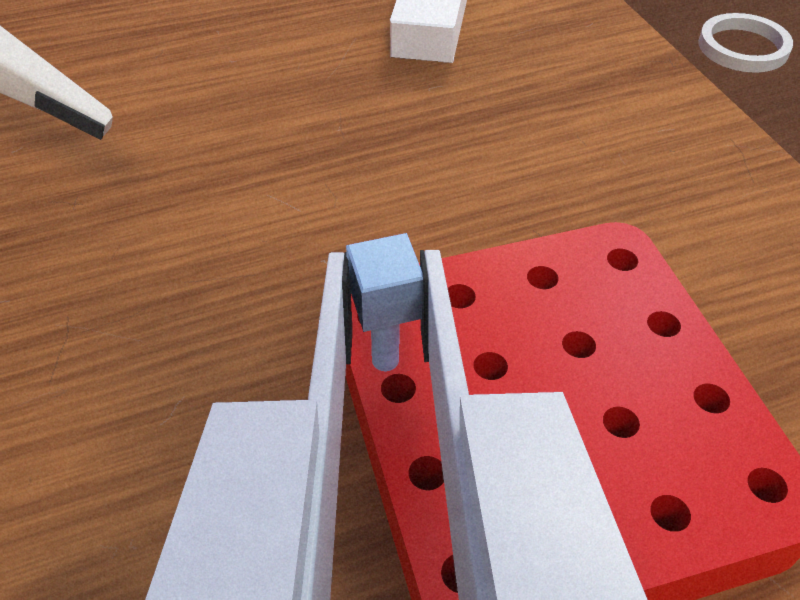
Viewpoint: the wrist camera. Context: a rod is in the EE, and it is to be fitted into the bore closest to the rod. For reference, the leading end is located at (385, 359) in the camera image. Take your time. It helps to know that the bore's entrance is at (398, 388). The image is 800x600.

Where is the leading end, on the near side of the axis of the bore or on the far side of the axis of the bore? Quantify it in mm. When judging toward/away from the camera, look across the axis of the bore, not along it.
far side, 0.2 mm
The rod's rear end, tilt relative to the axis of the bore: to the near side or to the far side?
near side
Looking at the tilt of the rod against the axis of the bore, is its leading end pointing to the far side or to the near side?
far side
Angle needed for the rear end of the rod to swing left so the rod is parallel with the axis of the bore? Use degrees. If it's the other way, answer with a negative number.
+0.9
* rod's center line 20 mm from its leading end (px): (385, 306)
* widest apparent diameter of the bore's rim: 35 px
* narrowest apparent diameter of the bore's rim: 29 px
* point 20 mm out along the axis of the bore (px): (397, 336)
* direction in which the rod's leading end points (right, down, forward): [-0.01, 0.62, 0.79]
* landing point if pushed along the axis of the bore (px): (386, 387)
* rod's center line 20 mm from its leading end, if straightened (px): (383, 303)
